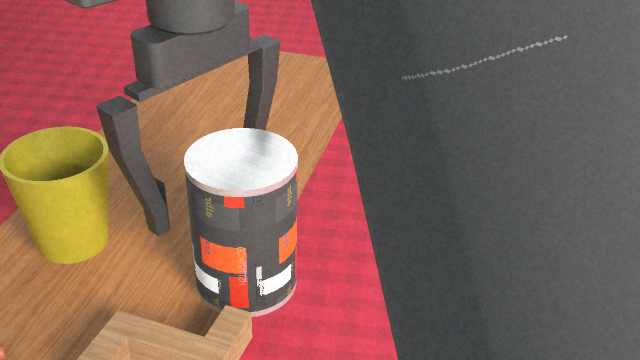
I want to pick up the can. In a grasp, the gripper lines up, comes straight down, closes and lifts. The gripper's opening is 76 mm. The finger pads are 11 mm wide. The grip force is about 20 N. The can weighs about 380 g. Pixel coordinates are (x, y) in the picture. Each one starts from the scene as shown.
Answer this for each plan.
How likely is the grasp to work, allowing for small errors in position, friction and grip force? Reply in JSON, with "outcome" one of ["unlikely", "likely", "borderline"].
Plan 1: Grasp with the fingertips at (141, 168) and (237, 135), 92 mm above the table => {"outcome": "unlikely"}
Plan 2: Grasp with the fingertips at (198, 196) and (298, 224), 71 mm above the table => {"outcome": "unlikely"}
